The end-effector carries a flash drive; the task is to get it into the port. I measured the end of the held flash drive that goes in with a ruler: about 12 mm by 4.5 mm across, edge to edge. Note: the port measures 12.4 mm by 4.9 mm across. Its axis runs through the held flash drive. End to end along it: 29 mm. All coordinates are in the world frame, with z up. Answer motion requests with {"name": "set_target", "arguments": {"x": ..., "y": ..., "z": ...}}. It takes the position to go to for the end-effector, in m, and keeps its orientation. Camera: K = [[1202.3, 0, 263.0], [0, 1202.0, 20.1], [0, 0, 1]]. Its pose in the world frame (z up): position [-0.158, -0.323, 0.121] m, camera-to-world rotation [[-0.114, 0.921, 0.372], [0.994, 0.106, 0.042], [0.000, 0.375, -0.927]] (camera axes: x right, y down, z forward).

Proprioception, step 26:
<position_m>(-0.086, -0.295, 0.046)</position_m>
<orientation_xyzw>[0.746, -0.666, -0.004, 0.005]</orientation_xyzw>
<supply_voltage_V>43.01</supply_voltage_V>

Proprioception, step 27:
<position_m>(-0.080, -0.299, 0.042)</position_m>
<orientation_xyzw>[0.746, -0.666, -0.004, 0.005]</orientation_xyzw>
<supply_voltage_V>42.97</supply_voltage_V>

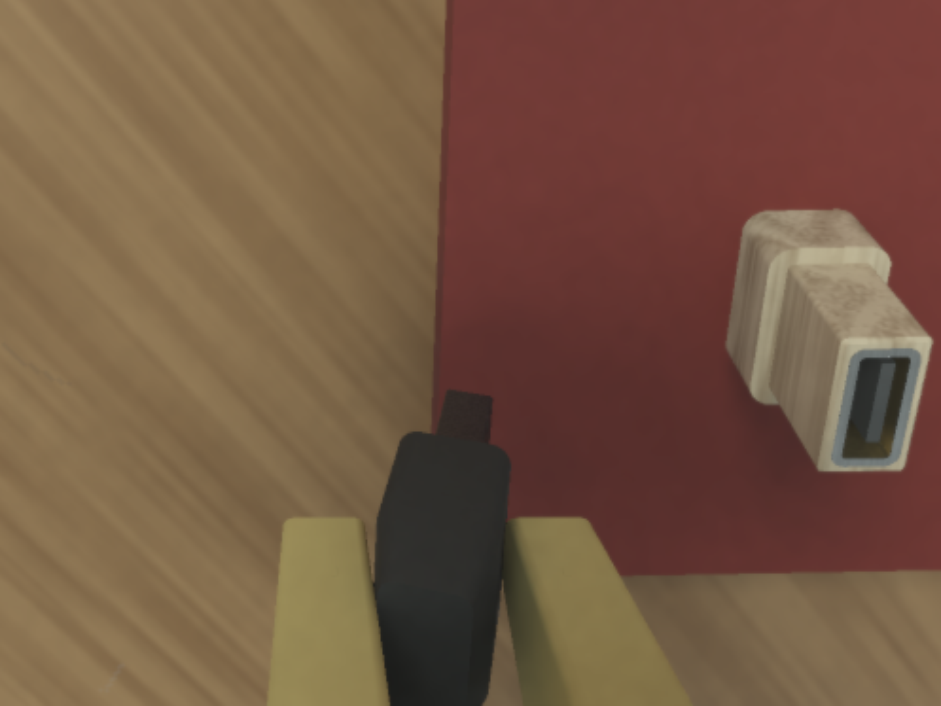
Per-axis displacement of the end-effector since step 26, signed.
(0.006, -0.004, -0.004)

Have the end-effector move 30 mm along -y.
{"name": "set_target", "arguments": {"x": -0.080, "y": -0.329, "z": 0.042}}
